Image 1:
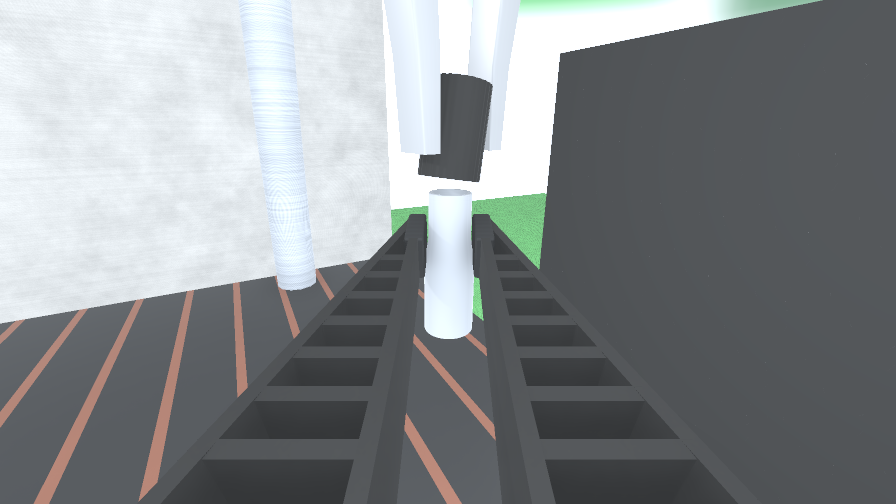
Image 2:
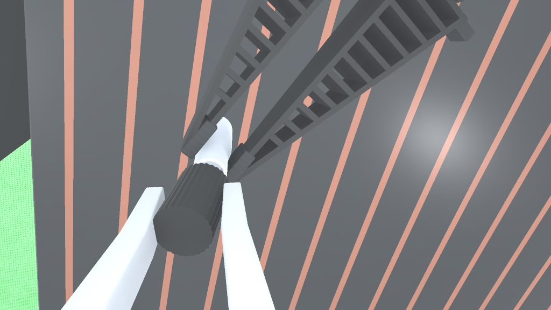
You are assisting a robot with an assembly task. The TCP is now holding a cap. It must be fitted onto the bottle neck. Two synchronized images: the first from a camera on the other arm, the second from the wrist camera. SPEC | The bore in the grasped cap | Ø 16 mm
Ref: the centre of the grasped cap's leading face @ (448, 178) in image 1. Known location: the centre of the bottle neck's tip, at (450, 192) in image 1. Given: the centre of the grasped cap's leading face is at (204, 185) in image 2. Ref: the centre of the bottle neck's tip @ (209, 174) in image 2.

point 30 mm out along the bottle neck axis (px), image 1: (451, 92)
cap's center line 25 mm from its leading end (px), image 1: (458, 99)
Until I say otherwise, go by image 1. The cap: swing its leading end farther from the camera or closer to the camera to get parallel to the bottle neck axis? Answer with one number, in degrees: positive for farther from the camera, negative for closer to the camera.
7
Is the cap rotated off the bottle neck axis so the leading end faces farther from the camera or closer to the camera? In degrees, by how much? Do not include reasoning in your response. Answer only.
closer, 7°
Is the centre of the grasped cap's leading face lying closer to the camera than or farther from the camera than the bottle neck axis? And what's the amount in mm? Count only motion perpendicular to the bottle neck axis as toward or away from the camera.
farther, 3.5 mm
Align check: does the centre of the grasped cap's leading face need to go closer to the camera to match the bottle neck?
yes
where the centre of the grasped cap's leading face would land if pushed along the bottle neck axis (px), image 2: (205, 180)
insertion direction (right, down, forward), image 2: [-0.10, -0.42, 0.90]
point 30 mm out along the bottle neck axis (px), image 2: (203, 216)
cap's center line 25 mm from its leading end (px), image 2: (186, 223)
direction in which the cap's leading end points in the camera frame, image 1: [-0.12, 0.97, 0.20]
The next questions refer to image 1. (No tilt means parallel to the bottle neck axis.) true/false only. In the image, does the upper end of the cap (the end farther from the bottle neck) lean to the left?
false
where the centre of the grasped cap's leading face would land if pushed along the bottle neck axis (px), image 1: (448, 190)
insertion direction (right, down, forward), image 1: [-0.01, 0.95, 0.32]
